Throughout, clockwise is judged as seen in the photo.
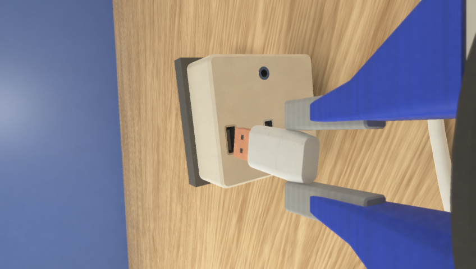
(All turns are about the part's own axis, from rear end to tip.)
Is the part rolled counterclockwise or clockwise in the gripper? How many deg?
0°
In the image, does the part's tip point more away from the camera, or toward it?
Away
